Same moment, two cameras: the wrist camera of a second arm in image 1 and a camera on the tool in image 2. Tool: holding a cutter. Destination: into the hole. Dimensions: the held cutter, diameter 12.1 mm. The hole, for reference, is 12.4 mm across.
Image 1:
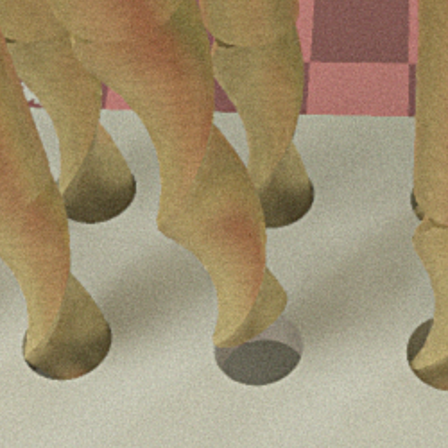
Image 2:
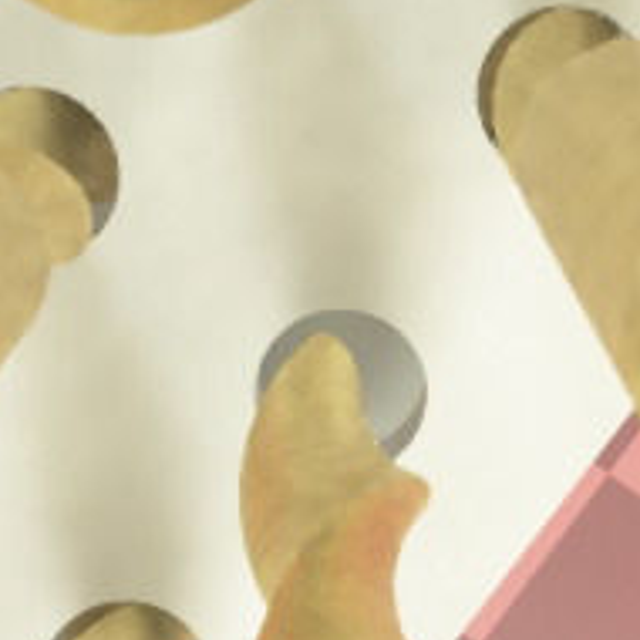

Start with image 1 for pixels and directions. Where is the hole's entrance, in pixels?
(258, 347)
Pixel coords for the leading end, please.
(250, 318)
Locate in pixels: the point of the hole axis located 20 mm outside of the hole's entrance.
(244, 262)
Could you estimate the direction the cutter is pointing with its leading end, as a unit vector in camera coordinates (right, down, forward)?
[0.08, 0.38, 0.92]
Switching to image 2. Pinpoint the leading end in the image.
(326, 414)
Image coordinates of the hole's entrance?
(341, 394)
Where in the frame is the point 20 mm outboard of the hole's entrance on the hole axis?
(339, 465)
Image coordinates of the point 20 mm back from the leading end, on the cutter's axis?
(339, 532)
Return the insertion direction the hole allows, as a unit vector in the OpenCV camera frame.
[-0.07, -0.20, 0.98]
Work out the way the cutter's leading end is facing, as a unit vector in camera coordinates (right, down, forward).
[-0.12, -0.33, 0.94]
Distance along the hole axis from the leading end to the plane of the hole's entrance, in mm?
6.0 mm
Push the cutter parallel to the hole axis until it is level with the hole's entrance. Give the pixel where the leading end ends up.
(327, 395)
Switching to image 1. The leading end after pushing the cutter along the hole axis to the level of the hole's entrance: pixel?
(254, 342)
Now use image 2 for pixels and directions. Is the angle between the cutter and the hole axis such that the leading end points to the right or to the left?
left
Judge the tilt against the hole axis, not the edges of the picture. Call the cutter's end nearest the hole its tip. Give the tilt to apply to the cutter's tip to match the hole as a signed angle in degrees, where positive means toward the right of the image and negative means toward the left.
+3°
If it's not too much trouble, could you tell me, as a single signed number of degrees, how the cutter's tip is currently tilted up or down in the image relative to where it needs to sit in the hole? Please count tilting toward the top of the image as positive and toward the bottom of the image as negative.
+7°
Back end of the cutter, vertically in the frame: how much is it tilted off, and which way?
7°, down
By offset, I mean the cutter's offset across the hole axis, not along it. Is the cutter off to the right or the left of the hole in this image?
The left
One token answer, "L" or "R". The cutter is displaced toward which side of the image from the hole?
L
